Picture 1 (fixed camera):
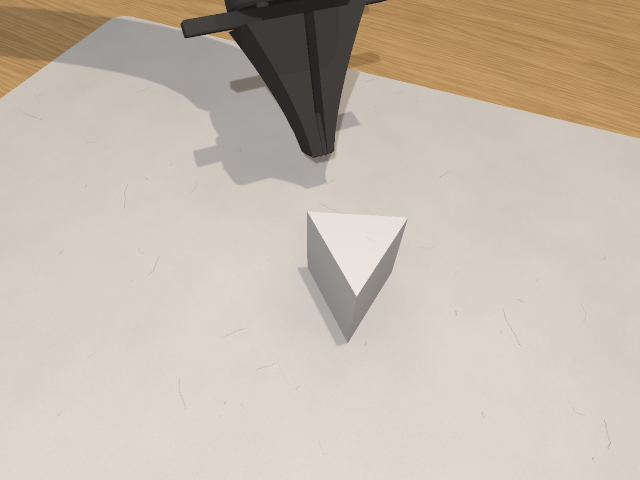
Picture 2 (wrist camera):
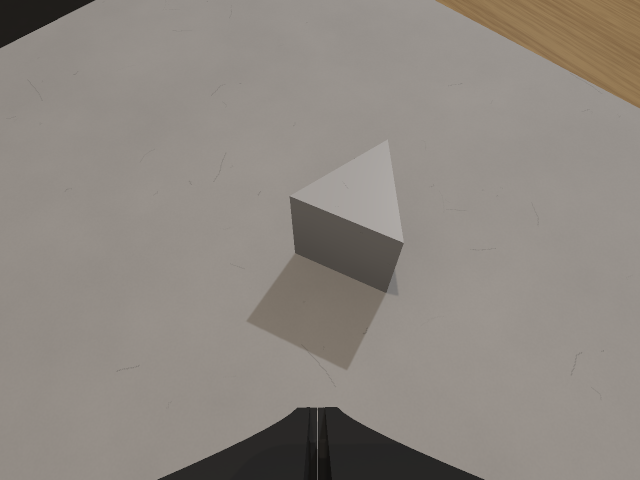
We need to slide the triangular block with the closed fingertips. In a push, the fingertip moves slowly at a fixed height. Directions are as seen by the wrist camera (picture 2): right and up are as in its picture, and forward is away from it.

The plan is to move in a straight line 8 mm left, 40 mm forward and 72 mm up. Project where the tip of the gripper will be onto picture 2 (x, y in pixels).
(297, 195)

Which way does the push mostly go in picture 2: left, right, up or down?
up

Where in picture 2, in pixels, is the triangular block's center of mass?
(355, 222)

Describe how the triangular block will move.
It slides, and turns clockwise by about 45° (seen from above).
